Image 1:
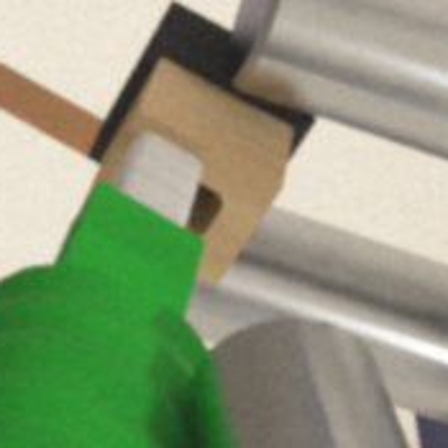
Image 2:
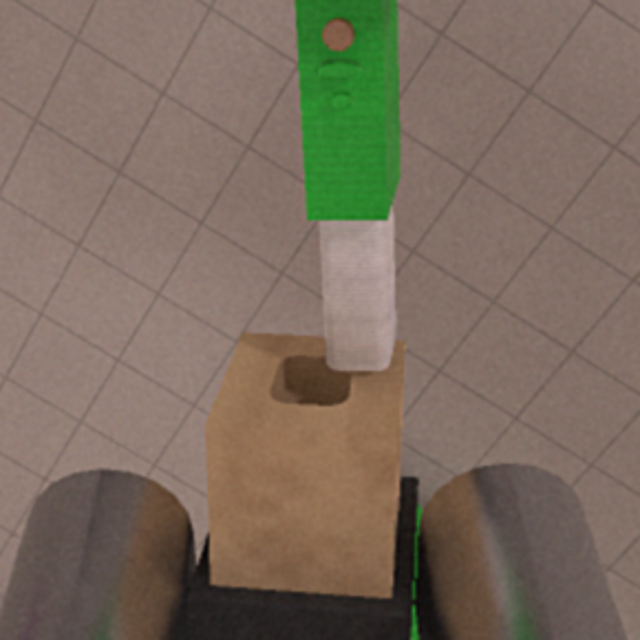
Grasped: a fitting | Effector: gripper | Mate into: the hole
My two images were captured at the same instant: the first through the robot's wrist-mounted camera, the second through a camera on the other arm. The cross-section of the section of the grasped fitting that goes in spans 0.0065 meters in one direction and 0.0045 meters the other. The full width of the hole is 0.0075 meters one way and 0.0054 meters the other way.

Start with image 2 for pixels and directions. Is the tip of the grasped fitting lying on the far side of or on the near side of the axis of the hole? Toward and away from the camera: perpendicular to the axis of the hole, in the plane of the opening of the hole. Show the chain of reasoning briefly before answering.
Image 2: leading end at (361, 351), hole at (312, 379)
Image 1: leading end at (162, 162), hole at (177, 200)
Let g be the gap along the axis, d the offset away from image 2's camera, and s the offset to the right in image 2
s ≈ 3.4 mm
In image 2 it looks 2.1 mm out along the axis: 0.89 g + 0.45 d - 0.01 s = 2.1
In image 1 it looks -2.3 mm across the axis (right is positive): -0.99 d + 0.14 s = -2.3
Solving: g = 1.0 mm, d = 2.8 mm
Final answer: far side

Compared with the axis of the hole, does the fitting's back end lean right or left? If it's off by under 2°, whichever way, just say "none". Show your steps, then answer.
Leading end at (361, 351)
20 mm back along its center line: (351, 72)
If it were straight, that would be at (369, 71)
The difference has a component of 17.2 px left
At about 15.51 px/mm, that's 17.2 / 15.51 = 1.1 mm
Its back end leans asin(1.1 / 20) = 3° that way, so its leading end points right
Final answer: left
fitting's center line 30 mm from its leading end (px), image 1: (87, 369)
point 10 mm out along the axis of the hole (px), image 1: (160, 255)
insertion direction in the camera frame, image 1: [0.27, -0.43, 0.86]
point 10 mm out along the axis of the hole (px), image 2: (313, 244)
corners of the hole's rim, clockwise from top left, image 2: (281, 354), (355, 358), (347, 407), (266, 402)
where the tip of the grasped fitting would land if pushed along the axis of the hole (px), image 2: (361, 362)
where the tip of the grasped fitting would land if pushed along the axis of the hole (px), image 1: (164, 158)
